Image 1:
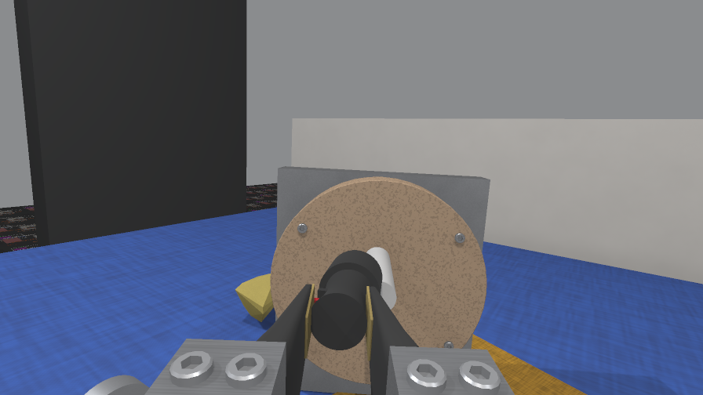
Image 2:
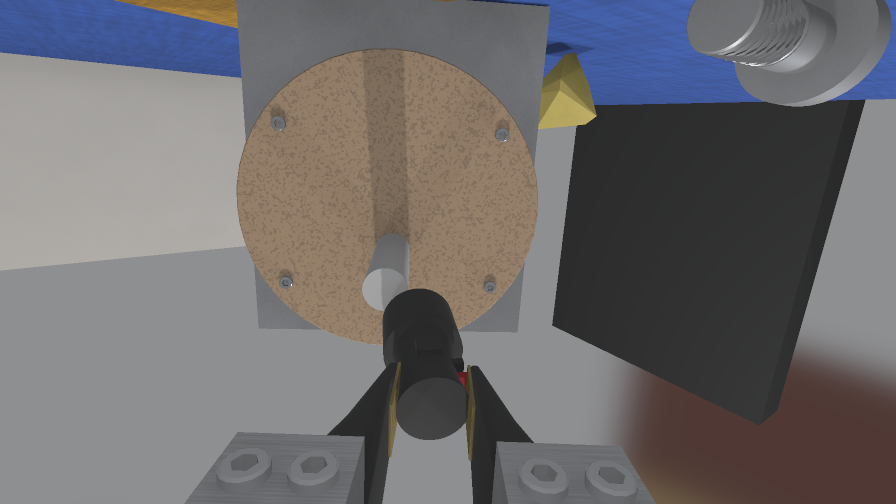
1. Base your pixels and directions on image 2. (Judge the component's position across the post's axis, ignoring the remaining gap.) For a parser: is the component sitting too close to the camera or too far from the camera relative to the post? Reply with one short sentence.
It is too far from the camera.
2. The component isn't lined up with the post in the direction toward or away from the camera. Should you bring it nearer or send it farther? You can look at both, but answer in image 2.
Nearer
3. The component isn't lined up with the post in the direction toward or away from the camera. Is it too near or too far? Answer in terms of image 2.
Too far
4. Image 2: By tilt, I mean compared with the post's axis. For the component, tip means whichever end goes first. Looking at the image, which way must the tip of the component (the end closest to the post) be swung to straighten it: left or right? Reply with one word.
right
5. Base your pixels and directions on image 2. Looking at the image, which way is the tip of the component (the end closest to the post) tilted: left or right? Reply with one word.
left
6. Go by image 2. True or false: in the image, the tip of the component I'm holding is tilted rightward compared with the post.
False
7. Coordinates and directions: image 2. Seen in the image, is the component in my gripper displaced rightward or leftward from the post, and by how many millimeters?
Rightward, 11.2 mm
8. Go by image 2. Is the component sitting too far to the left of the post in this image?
No
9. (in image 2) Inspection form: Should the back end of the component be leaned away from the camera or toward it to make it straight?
The back end should be leaned 4° toward the camera.
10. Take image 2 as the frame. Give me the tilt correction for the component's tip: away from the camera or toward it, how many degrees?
Away from the camera, 4°
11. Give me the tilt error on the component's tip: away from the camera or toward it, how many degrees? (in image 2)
Toward the camera, 4°
